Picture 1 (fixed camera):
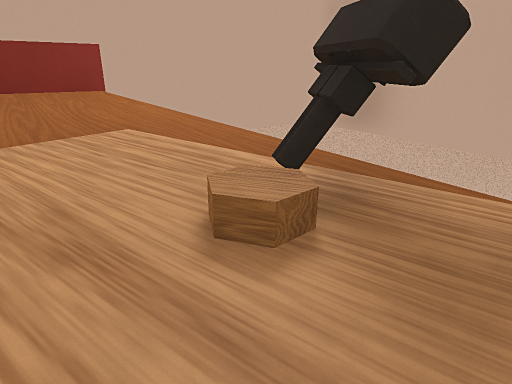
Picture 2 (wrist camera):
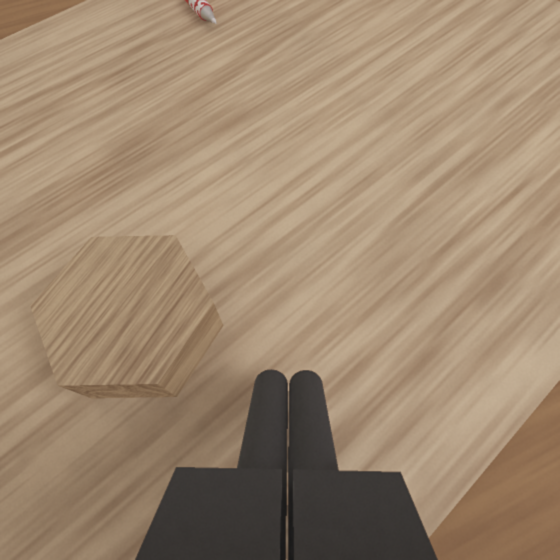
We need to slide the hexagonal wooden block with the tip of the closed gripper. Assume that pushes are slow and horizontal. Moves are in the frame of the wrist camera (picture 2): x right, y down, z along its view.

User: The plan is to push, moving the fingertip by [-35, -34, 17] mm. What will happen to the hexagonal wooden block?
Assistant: It slides, and turns counterclockwise by about 25° (seen from above).

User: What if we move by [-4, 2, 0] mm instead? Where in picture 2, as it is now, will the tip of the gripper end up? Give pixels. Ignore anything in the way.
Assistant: [275, 398]

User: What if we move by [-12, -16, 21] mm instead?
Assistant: [256, 337]

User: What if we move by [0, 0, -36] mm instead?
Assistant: [291, 434]
